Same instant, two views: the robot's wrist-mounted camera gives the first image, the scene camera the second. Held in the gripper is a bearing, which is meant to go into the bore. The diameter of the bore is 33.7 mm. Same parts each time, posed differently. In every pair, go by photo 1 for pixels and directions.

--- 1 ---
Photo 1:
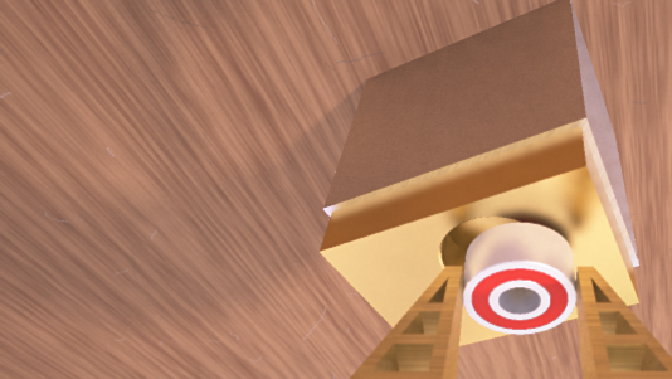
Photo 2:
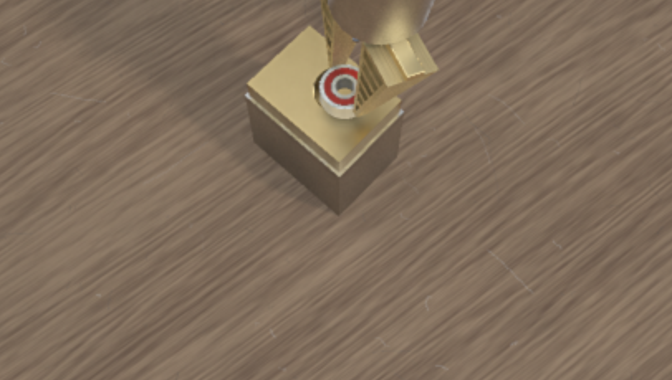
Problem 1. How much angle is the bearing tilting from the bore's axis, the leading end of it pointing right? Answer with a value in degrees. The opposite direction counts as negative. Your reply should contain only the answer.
0
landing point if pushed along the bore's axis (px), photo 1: (519, 255)

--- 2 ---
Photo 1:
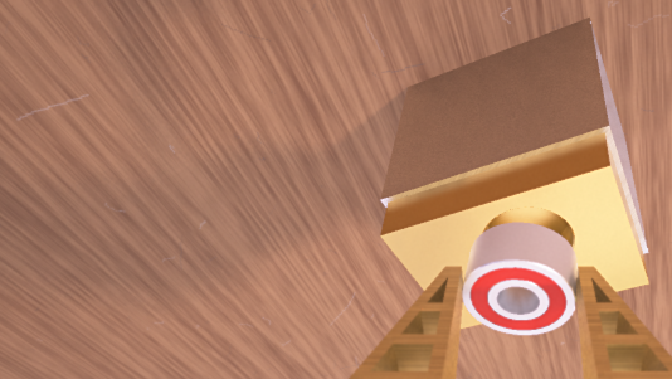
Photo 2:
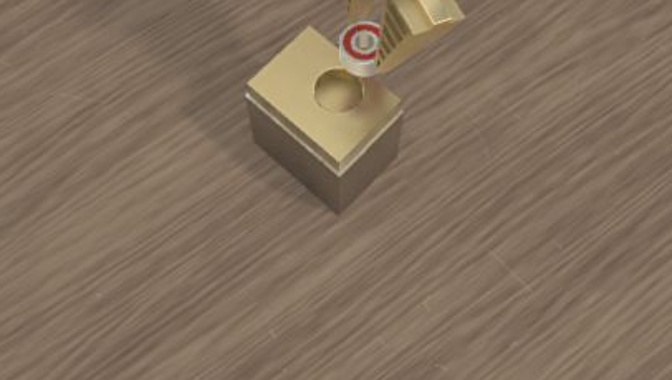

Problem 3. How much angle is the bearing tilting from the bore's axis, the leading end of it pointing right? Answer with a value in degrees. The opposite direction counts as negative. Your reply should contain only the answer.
6
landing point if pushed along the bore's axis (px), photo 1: (522, 200)
